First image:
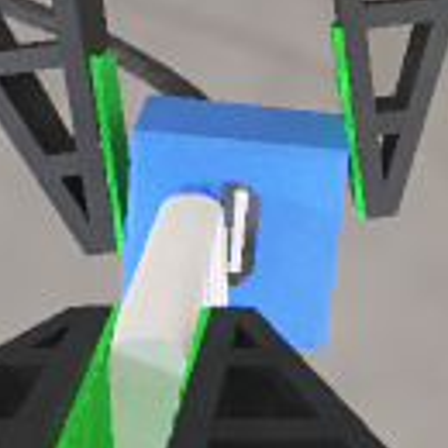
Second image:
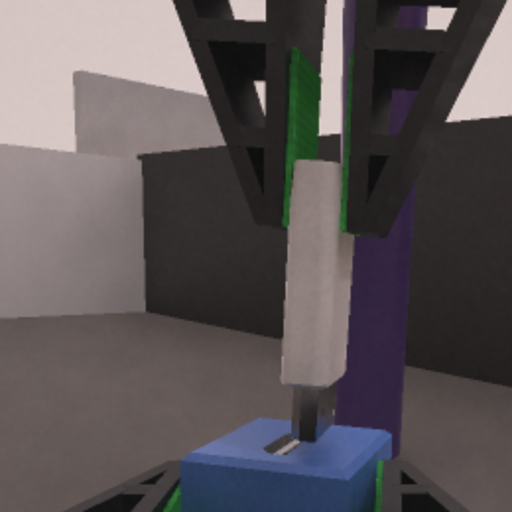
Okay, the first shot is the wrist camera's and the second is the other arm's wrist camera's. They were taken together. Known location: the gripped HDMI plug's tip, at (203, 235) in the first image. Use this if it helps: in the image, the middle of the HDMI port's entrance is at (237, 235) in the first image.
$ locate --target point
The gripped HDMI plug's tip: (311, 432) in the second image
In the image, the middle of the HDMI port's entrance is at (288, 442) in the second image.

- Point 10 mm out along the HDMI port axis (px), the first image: (233, 268)
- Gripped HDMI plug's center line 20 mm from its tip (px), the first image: (182, 308)
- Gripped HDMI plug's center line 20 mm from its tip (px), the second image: (318, 311)
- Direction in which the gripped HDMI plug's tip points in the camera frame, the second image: [-0.08, 0.99, 0.15]
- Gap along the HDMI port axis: 2 mm
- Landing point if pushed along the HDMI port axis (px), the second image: (311, 445)
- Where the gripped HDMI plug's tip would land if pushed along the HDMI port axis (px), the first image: (204, 228)
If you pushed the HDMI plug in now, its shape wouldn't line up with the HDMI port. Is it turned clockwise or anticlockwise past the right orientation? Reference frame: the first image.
It's turned anticlockwise past it.
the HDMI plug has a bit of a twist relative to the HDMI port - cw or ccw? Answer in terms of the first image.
ccw
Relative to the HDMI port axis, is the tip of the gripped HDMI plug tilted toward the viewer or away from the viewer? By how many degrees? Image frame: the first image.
Toward, 1 deg
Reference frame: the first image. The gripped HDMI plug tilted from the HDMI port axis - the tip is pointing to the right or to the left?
Right
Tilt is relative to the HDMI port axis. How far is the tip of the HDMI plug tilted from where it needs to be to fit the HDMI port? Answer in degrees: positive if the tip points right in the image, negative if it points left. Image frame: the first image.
+2°
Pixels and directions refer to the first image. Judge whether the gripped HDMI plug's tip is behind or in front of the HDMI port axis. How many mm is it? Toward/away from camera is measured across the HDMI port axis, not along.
0 mm
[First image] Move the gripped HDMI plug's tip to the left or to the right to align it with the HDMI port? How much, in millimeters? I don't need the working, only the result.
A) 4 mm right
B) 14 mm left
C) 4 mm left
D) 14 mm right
A
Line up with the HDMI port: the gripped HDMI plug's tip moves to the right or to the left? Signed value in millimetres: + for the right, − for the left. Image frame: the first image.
+4
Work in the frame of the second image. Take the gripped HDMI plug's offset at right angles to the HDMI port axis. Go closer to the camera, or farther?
Farther.
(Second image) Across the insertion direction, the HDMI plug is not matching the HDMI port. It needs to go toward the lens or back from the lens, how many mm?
Back from the lens, 2 mm.
